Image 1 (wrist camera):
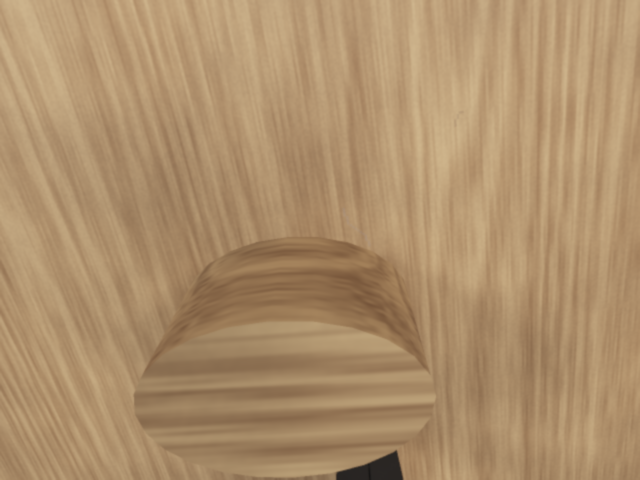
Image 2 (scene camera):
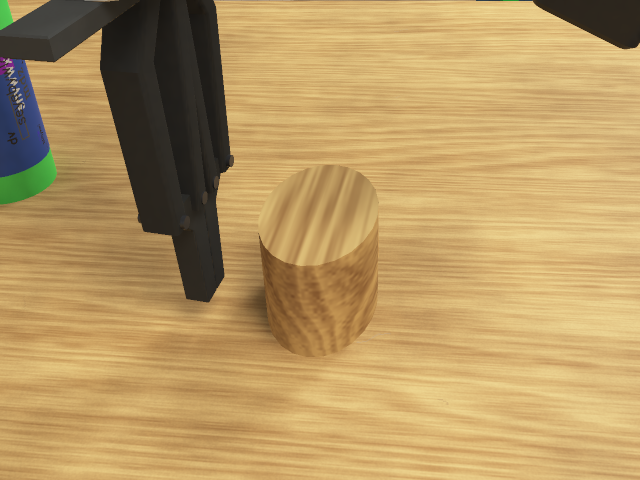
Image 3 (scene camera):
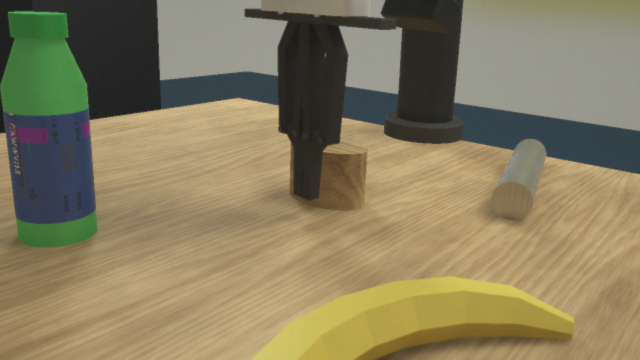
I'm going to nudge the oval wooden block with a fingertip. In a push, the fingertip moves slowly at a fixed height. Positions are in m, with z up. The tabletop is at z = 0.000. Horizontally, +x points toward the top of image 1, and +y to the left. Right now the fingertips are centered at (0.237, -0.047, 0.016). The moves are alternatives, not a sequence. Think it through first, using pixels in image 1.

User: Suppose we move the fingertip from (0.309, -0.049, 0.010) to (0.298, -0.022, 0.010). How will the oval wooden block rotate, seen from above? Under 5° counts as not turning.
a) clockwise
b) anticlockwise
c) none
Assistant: Center of mass: (290, 347)
Path: (383, 217) to (276, 253)
Looking along the push, its line passes 0.021 m right of the center of mass.
Pushing on the right turns it counterclockwise.
Answer: b

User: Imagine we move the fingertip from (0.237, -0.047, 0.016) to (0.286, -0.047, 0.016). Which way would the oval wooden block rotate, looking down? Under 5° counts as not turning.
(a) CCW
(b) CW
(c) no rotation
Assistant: Center of mass: (290, 347)
Path: (365, 447) to (370, 304)
Looking along the push, its line passes 0.021 m right of the center of mass.
Pushing on the right turns it counterclockwise.
Answer: a

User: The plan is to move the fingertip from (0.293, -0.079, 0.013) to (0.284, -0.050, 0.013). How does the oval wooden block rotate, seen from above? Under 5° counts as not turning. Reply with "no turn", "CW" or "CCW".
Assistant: Center of mass: (290, 347)
Path: (498, 279) to (380, 308)
The line of the push goes through the center of mass.
That leaves almost no lever to turn it.
Answer: no turn

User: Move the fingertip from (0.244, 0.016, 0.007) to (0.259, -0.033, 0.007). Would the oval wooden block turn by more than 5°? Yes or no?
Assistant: Center of mass: (290, 347)
Path: (162, 405) to (318, 368)
Looking along the push, its line passes 0.019 m right of the center of mass.
Pushing on the right turns it counterclockwise.
Answer: Yes

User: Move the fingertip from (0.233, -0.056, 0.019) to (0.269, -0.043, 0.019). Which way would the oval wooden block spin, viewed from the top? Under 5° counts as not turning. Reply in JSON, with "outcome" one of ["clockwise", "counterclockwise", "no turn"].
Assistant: Center of mass: (290, 347)
Path: (396, 466) to (355, 368)
Looking along the push, its line passes 0.013 m right of the center of mass.
Pushing on the right turns it counterclockwise.
Answer: {"outcome": "counterclockwise"}

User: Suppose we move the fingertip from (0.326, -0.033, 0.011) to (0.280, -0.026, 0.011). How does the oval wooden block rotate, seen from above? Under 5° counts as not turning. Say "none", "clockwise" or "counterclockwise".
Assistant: Center of mass: (290, 347)
Path: (320, 148) to (292, 315)
Looking along the push, its line passes 0.001 m right of the center of mass.
That leaves almost no lever to turn it.
Answer: none
